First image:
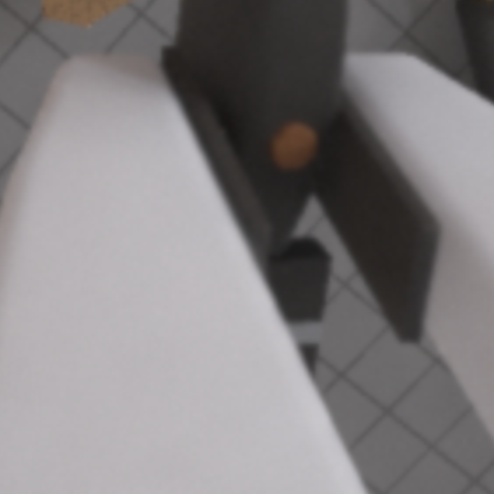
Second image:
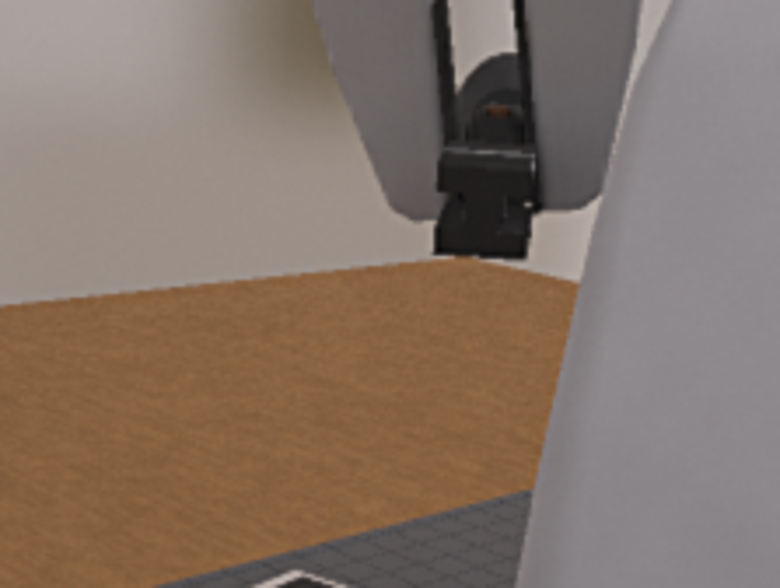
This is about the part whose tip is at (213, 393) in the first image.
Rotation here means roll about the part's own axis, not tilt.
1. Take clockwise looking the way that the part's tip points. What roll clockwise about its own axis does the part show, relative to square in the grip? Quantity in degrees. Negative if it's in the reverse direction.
-8
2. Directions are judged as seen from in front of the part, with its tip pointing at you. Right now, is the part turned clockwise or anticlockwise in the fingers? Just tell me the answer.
Clockwise
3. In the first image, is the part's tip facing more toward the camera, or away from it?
Away
